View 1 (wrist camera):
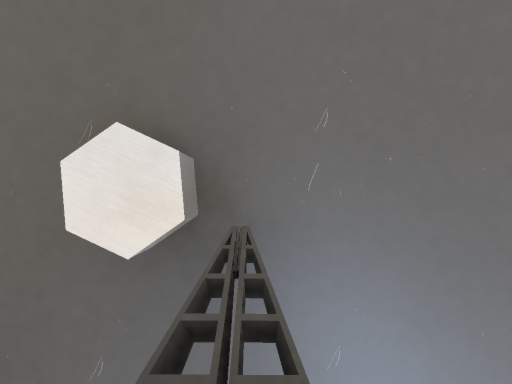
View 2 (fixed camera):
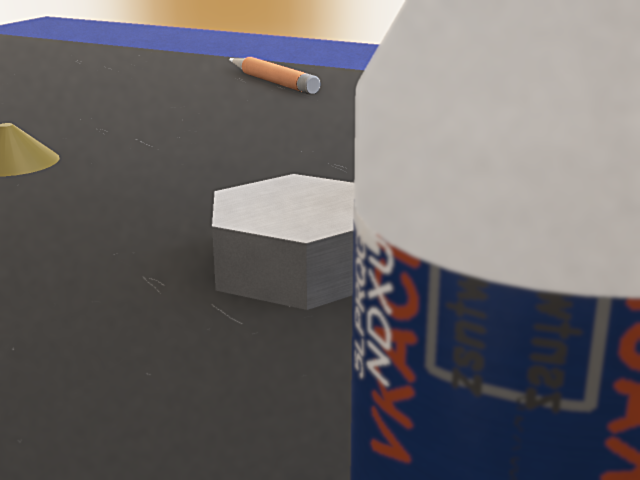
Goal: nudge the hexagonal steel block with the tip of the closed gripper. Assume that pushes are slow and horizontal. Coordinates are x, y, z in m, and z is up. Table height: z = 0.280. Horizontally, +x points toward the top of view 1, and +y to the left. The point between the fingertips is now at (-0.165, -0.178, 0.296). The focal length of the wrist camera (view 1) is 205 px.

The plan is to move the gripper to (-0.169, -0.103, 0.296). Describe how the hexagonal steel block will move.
It slides, and turns clockwise by about 25° (seen from above).

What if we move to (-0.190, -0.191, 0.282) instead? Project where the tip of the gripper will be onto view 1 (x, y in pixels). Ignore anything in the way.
(261, 263)

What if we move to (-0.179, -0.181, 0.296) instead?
(246, 253)
